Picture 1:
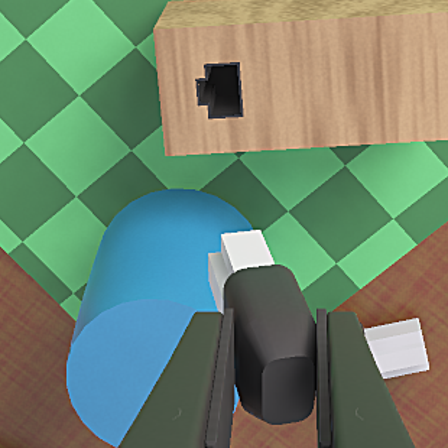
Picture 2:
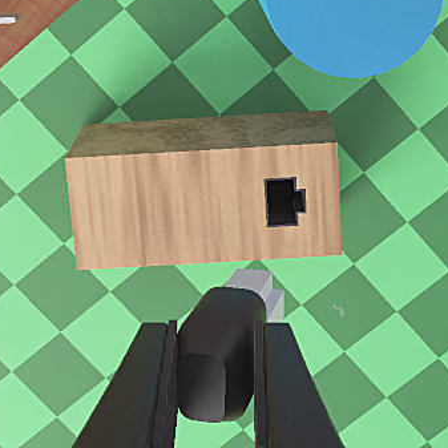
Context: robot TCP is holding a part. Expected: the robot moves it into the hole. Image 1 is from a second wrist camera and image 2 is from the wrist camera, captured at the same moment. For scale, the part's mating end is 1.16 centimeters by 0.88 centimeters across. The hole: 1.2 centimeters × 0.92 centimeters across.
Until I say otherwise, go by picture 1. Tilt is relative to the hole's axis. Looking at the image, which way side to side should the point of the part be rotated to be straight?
Right

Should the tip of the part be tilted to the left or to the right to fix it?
The tip should be tilted to the right.

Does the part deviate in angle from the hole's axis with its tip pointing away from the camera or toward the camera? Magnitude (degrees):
Toward, 2°

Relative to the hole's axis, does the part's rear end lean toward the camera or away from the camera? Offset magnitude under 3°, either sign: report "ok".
ok

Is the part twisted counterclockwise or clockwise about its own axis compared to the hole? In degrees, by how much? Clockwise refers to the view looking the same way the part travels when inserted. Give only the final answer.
Clockwise, 4°

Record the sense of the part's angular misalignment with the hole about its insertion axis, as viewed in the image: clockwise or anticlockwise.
clockwise

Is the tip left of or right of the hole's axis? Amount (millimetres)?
Right, 8.9 mm

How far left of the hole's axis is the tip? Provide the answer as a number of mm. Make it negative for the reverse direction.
-8.9

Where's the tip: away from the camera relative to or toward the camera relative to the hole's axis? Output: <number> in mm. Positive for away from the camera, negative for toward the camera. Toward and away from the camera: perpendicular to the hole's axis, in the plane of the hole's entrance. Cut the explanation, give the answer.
+6.8
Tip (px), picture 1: (240, 262)
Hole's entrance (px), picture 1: (223, 90)
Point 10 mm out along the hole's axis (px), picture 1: (220, 104)
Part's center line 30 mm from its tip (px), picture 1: (280, 369)
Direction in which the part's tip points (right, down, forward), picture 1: [-0.24, -0.30, 0.92]
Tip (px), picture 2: (254, 299)
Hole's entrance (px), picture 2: (281, 202)
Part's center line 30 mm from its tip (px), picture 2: (210, 373)
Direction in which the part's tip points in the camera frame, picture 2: [0.24, -0.14, 0.96]
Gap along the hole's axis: 69.3 mm
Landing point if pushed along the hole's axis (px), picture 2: (251, 171)
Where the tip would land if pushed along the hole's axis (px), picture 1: (257, 125)

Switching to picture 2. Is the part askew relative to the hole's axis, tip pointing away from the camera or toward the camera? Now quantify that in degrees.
Away, 5°
